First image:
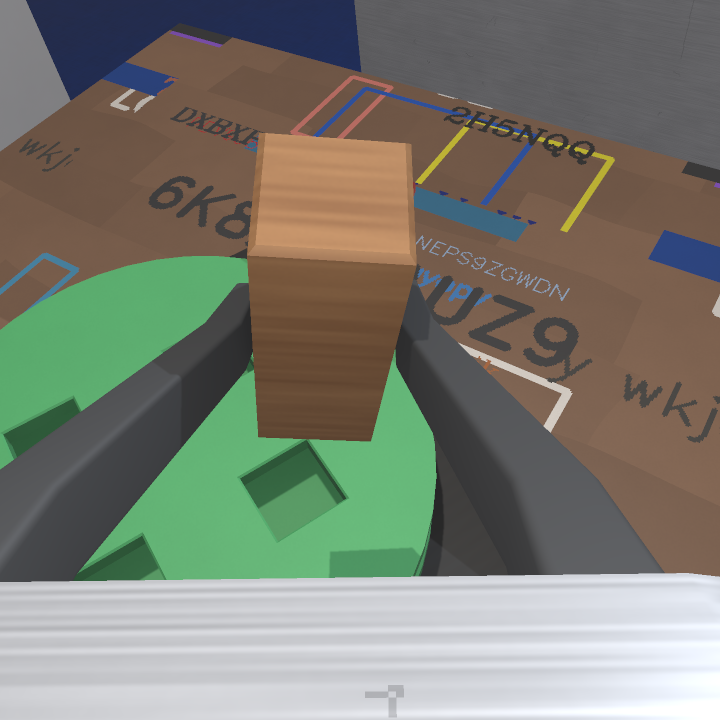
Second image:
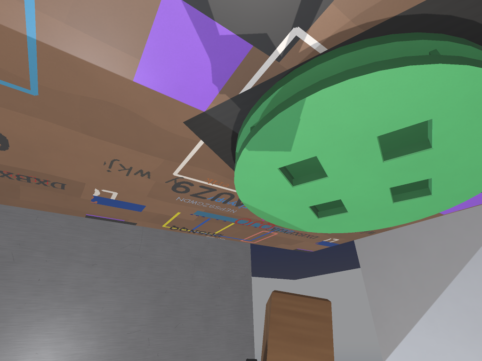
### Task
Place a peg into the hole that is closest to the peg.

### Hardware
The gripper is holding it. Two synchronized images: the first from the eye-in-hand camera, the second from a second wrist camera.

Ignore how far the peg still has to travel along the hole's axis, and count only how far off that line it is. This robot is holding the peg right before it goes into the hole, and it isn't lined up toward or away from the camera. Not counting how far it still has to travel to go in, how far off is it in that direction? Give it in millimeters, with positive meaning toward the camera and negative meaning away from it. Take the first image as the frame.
+16 mm

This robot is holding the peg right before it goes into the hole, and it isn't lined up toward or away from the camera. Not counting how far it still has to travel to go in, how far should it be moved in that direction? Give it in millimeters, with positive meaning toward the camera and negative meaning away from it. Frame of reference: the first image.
-16 mm

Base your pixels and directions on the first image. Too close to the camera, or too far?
Too close.

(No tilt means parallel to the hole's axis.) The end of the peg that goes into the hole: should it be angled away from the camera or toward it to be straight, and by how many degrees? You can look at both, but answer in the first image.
Toward the camera, 5°

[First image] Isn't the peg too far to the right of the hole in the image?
Yes

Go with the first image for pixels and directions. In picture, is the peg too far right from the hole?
Yes

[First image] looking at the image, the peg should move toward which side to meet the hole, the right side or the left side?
the left side

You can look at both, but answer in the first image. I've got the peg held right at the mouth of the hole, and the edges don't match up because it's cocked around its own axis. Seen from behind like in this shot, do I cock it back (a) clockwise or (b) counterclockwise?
b

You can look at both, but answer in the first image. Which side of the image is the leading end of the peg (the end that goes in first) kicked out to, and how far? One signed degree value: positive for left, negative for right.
6°
